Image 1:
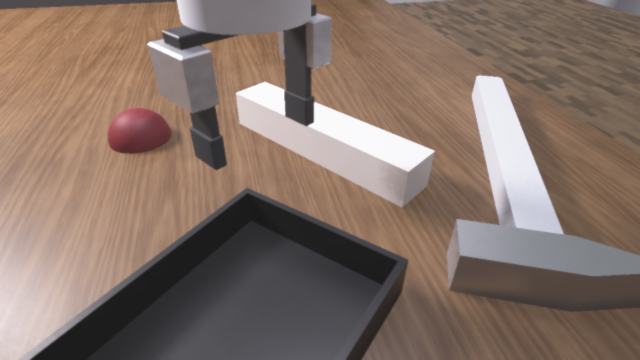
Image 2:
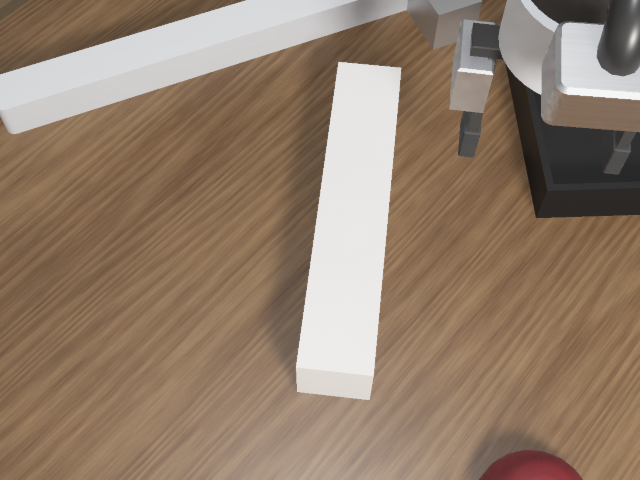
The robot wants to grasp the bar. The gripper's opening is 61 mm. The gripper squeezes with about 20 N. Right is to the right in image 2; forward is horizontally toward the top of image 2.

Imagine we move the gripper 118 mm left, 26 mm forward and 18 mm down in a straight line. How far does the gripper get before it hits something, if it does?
All the way
